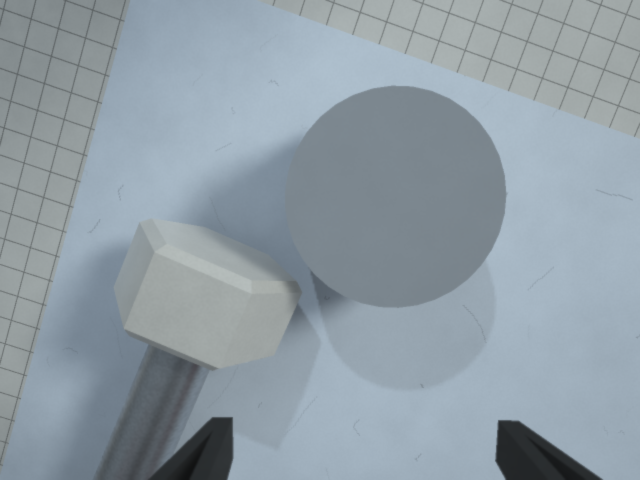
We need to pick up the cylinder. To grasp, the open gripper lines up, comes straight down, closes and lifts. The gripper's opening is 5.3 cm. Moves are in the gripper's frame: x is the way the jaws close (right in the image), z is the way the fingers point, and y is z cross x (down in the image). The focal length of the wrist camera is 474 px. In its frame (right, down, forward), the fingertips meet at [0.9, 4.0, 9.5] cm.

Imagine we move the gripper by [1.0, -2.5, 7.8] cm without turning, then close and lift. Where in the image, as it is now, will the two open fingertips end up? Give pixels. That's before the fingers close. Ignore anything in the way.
[300, 253] and [448, 255]

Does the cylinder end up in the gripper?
No.

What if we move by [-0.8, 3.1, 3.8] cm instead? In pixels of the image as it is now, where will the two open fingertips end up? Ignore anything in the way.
[230, 464] and [412, 466]

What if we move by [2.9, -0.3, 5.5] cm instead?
[357, 336] and [525, 338]

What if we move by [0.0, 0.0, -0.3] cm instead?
[230, 445] and [501, 448]

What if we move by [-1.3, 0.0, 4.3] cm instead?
[215, 356] and [397, 358]

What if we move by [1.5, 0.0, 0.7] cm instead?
[307, 419] and [551, 422]

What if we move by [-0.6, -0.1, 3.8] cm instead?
[236, 361] and [425, 364]

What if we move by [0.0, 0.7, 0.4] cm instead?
[237, 455] and [487, 458]
